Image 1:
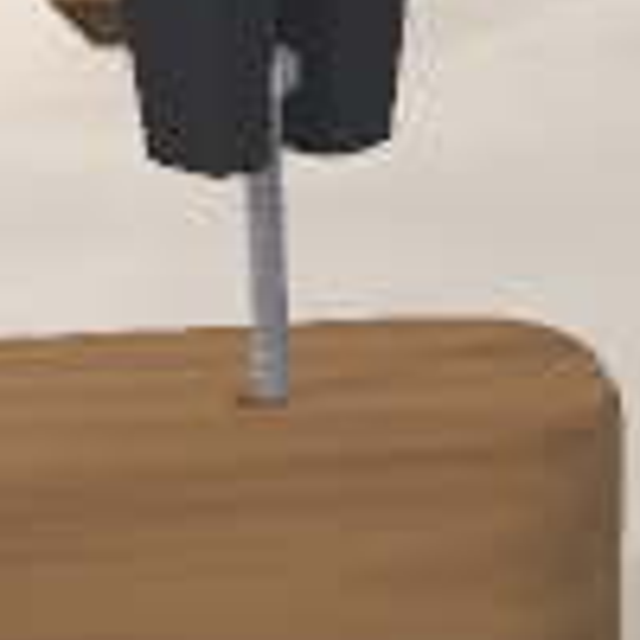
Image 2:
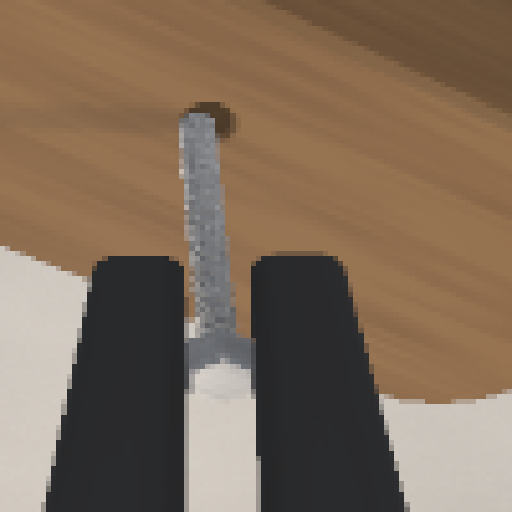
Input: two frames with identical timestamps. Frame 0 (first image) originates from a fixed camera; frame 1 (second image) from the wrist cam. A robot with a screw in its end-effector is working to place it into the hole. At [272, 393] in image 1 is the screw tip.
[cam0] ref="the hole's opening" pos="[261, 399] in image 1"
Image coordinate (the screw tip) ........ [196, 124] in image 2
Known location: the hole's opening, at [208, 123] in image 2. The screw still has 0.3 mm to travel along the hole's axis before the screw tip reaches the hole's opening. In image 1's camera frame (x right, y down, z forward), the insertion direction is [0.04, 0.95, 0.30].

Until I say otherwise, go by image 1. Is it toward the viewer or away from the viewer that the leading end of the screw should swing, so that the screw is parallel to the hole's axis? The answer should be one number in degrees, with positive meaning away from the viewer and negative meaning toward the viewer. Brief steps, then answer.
Leading end at [272, 393]
10 mm back along its center line: [267, 267]
If it were straight, that would be at [268, 265]
The difference has a component of 2.4 px toward the viewer
At about 3.1 px/mm, that's 2.4 / 3.1 = 0.8 mm
Its rear end leans asin(0.8 / 10) = 5° that way, so its leading end points away from the viewer
Answer: -5
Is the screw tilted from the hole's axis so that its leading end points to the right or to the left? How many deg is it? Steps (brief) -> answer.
Leading end at [272, 393]
10 mm back along its center line: [267, 267]
If it were straight, that would be at [268, 265]
The difference has a component of 1.3 px to the left
At about 13.37 px/mm, that's 1.3 / 13.37 = 0.1 mm
Its rear end leans asin(0.1 / 10) = 1° that way, so its leading end points to the right
Answer: right, 1°
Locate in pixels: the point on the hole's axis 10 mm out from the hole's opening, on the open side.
[257, 270]
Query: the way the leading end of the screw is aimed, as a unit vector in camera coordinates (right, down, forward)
[0.06, 0.93, 0.37]
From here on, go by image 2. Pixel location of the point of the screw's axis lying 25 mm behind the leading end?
[219, 365]
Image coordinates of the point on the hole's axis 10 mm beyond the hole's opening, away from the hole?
[210, 215]
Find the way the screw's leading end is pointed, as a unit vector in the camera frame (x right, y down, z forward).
[0.02, -0.64, 0.77]
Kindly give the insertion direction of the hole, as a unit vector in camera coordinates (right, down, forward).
[0.07, -0.68, 0.73]
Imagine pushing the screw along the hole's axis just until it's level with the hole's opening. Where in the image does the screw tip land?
[196, 122]
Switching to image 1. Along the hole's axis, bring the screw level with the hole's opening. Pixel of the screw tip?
[272, 396]
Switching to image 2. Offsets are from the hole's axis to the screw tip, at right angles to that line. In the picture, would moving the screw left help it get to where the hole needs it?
No
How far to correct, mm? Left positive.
-1.0 mm
